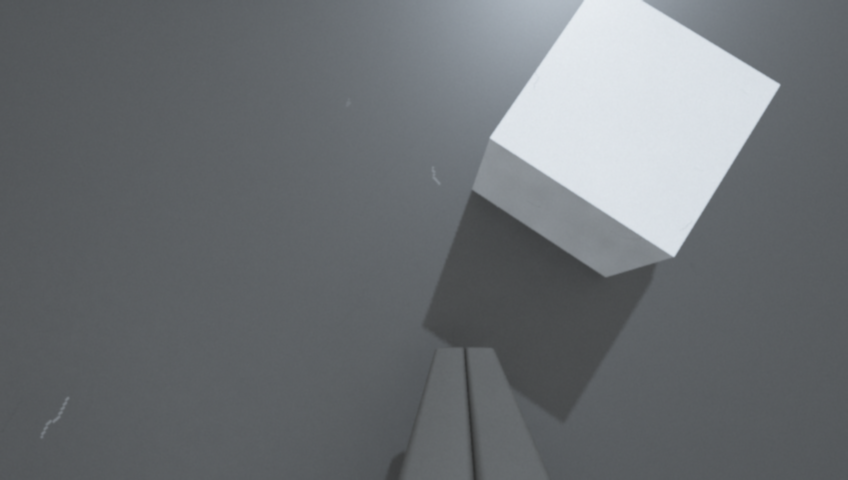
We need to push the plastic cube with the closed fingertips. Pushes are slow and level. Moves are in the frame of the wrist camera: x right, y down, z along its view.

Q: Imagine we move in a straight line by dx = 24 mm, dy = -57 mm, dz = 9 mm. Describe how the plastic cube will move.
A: It slides, and turns clockwise by about 20° (seen from above).
